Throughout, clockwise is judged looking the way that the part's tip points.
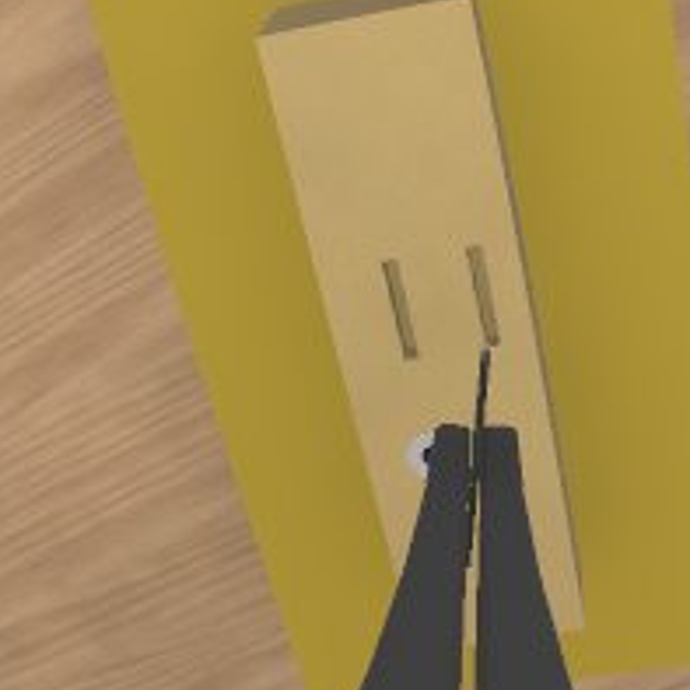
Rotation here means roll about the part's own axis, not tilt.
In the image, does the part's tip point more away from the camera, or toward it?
Away

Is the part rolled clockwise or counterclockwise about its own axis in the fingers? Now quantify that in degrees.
4° clockwise
